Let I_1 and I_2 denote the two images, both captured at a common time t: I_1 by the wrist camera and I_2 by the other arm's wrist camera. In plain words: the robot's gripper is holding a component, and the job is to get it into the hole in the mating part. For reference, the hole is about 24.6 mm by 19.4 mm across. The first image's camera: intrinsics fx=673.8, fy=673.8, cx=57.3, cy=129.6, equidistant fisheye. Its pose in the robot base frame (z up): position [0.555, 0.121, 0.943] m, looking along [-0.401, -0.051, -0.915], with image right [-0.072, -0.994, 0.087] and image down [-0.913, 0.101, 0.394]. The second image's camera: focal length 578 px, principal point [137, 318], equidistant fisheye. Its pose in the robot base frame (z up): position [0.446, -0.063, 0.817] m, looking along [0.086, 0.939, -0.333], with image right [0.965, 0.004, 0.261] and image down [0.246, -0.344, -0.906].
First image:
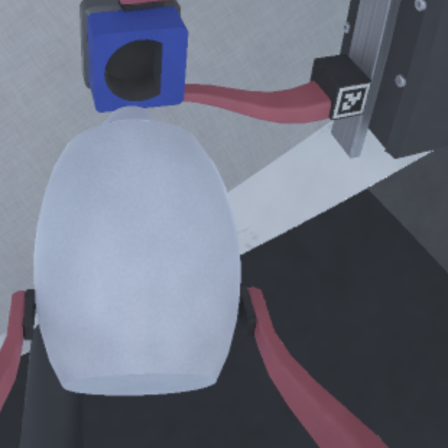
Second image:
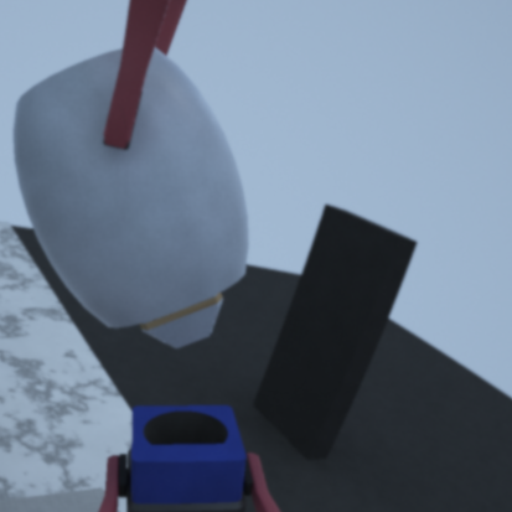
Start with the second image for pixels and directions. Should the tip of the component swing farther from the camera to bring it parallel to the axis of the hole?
yes
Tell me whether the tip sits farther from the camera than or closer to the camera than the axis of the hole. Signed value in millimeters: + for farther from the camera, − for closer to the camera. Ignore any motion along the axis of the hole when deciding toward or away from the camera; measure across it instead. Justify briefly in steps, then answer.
The second image: tip at [192, 339], hole at [185, 431]
The first image: tip at [130, 116], hole at [140, 71]
Let g be the gap along the axis, d the offset away from the second image's camera, and s the offset to the right in the second image
s ≈ 0.8 mm
In the second image it looks 26.0 mm out along the axis: 0.86 g + 0.52 d = 26.0
In the first image it looks -7.4 mm across the axis (right is positive): -0.92 d + 0.4 s = -7.4
Solving: g = 25.2 mm, d = 8.4 mm
Answer: 8.4
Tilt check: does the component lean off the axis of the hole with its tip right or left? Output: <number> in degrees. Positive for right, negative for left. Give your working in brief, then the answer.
Tip at [192, 339]
50 mm back along its center line: [126, 172]
If it were straight, that would be at [197, 160]
The difference has a component of 72.0 px left
At about 3.76 px/mm, that's 72.0 / 3.76 = 19.1 mm
Its rear end leans asin(19.1 / 50) = 22° that way, so its tip points right
Answer: 22
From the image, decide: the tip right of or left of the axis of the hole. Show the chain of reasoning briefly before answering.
Tip at [192, 339], hole at [185, 431]
Gap along the axis ≈ 25.3 mm
Pushed straight in, it lands at [188, 417]
Its miss has a component of 2.6 px right
Scale that way ≈ 3.39 px/mm
Offset = 2.6 / 3.39 = 0.8 mm
Answer: right
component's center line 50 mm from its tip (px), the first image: [136, 279]
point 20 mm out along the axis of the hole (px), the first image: [153, 107]
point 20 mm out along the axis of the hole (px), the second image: [188, 368]
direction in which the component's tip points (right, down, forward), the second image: [0.37, 0.91, 0.20]
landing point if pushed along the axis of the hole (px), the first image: [116, 69]
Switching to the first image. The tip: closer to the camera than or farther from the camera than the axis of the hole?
closer
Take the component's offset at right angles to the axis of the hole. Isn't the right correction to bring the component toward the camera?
No
